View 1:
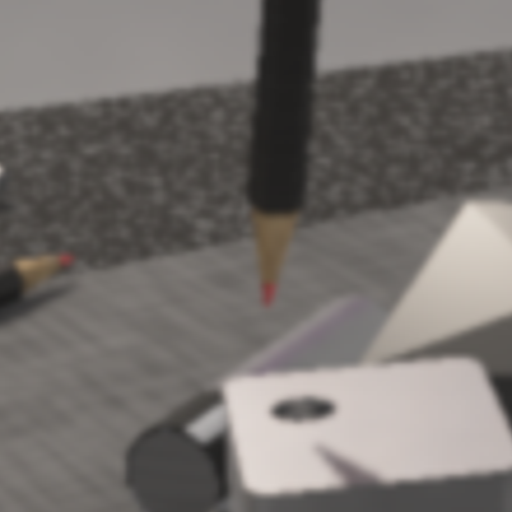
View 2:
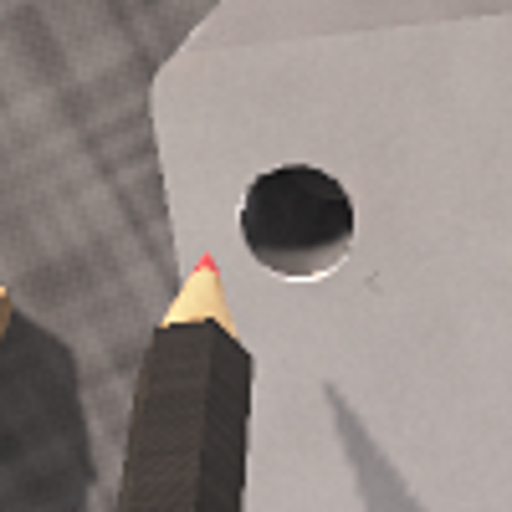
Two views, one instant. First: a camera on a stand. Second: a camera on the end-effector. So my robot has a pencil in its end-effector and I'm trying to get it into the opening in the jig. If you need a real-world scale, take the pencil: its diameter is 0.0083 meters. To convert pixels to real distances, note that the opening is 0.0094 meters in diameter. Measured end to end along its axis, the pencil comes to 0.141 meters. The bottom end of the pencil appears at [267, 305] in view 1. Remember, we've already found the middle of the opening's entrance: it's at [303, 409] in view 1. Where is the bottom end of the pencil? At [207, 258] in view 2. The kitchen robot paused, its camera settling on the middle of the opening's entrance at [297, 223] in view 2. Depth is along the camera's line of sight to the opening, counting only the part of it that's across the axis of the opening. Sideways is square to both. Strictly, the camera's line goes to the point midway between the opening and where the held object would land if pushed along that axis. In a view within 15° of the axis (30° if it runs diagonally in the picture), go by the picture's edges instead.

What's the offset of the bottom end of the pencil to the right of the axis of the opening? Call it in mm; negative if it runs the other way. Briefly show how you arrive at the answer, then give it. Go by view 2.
Leading end at [207, 258], opening at [297, 223]
Gap along the axis ≈ 15.4 mm
Pushed straight in, it lands at [242, 202]
Its miss has a component of 58.0 px left
Scale that way ≈ 12.26 px/mm
Offset = 58.0 / 12.26 = 4.7 mm
=> -4.7

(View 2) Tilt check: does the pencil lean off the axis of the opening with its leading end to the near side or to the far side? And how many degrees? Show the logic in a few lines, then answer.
Leading end at [207, 258]
20 mm back along its center line: [192, 393]
If it were straight, that would be at [153, 347]
The difference has a component of 23.2 px to the far side
At about 13.51 px/mm, that's 23.2 / 13.51 = 1.7 mm
Its rear end leans asin(1.7 / 20) = 5° that way, so its leading end points to the near side
=> near side, 5°

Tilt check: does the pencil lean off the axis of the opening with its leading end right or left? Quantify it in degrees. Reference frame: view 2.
left, 11°
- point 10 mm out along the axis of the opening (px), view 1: [300, 343]
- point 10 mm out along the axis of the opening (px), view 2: [278, 259]
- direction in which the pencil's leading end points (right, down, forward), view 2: [0.02, -0.59, 0.81]
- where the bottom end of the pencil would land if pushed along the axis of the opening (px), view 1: [272, 406]

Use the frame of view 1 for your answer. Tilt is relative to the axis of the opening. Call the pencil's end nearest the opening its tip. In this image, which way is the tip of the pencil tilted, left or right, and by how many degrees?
Left, 7 degrees

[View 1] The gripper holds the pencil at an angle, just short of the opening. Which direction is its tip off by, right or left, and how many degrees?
Left, 7 degrees
